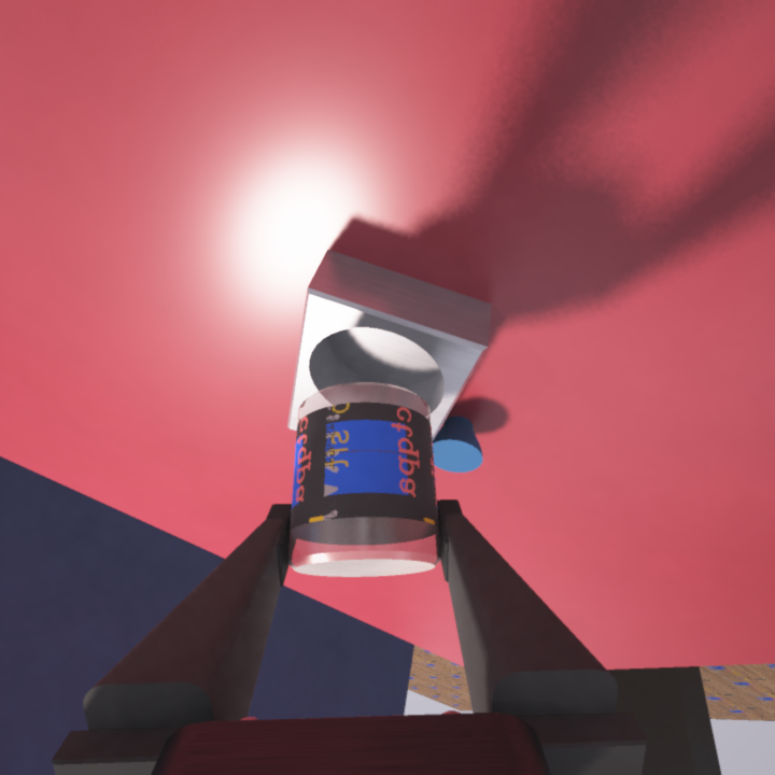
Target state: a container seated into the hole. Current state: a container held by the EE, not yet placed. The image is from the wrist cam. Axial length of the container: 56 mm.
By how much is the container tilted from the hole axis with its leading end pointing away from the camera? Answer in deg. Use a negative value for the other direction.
-12

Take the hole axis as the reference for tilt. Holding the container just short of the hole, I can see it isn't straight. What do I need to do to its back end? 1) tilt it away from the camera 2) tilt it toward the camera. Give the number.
2

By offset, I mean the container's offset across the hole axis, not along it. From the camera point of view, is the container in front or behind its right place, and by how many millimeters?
In front, 5.5 mm

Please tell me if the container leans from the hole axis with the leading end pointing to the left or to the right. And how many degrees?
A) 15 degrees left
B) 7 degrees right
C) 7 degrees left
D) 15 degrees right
A

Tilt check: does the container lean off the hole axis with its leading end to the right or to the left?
Left
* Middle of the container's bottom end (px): x=364, y=410
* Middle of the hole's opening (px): x=375, y=381
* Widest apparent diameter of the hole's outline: 139 px
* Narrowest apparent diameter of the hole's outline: 92 px
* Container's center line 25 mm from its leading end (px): x=364, y=475
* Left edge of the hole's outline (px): x=308, y=361
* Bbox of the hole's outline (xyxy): [308, 327, 444, 424]
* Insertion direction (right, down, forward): [0.20, -0.73, 0.65]
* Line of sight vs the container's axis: 65 degrees
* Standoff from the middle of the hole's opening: 20.1 mm
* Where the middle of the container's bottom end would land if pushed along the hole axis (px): x=376, y=371
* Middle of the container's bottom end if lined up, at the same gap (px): x=364, y=419
